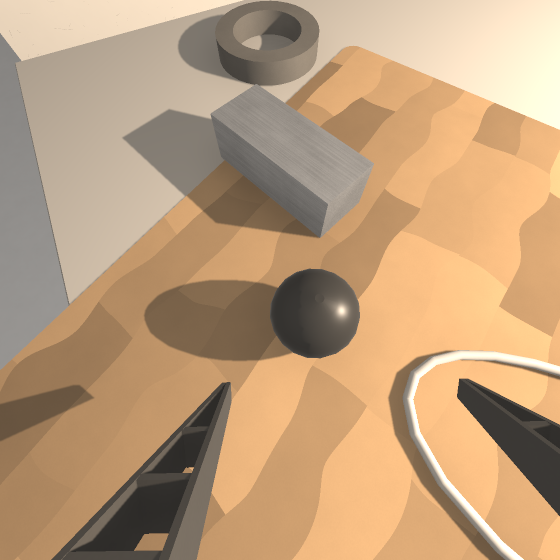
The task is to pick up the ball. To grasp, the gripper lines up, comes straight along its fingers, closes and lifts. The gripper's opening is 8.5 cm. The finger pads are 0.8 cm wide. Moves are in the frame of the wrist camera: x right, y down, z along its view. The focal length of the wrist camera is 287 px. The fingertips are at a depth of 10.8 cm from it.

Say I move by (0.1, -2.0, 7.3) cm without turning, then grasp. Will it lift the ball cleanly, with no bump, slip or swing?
Yes.

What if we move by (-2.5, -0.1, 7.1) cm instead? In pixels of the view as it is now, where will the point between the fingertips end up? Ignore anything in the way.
(278, 344)

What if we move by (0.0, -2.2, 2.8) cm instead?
(331, 320)
